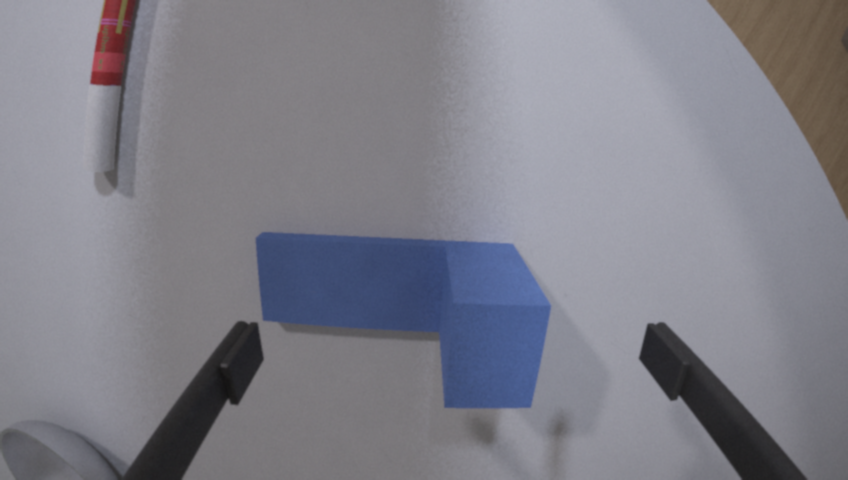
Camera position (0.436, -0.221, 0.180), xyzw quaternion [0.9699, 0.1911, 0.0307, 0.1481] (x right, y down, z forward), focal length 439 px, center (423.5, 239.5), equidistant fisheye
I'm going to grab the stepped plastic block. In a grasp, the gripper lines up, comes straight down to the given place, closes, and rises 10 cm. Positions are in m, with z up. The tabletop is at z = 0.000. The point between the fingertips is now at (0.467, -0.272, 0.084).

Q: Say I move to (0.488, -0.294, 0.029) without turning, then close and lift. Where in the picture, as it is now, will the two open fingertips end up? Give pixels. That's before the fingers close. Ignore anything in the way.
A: (344, 334) and (597, 333)

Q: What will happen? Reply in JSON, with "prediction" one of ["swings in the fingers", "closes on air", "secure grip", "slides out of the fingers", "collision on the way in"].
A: {"prediction": "secure grip"}

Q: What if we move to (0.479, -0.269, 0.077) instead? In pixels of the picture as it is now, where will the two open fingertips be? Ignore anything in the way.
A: (313, 336) and (667, 331)

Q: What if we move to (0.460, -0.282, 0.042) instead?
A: (276, 298) and (564, 302)
